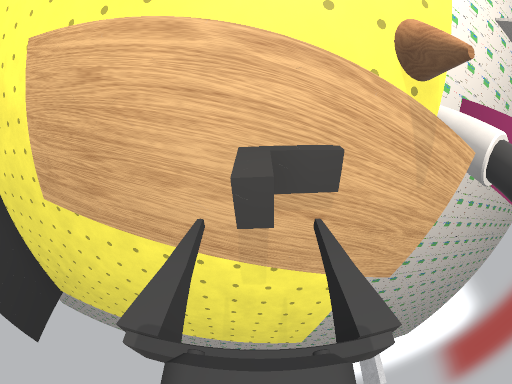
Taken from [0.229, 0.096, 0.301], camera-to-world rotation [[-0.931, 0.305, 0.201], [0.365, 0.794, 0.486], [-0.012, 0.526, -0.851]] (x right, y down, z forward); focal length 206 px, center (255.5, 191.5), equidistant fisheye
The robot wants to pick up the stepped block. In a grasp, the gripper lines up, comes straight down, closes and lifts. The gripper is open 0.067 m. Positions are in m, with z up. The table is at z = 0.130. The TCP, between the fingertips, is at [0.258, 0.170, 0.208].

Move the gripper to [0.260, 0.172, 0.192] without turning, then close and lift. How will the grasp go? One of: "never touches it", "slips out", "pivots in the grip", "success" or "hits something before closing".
never touches it

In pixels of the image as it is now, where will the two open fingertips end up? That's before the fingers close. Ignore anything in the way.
[208, 210] and [306, 209]

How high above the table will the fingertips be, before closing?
0.062 m

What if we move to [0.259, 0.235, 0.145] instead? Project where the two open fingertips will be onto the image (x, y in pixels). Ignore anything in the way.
[247, 228] and [312, 227]

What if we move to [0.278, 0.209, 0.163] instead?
[216, 227] and [290, 227]

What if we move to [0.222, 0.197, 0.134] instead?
[268, 181] and [337, 182]

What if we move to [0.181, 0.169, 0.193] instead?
[321, 169] and [406, 173]

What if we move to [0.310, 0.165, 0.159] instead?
[164, 197] and [238, 197]

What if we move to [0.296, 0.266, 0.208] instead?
[222, 302] and [292, 302]

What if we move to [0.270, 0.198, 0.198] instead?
[211, 245] and [302, 245]

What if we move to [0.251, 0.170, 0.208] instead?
[213, 219] and [324, 219]
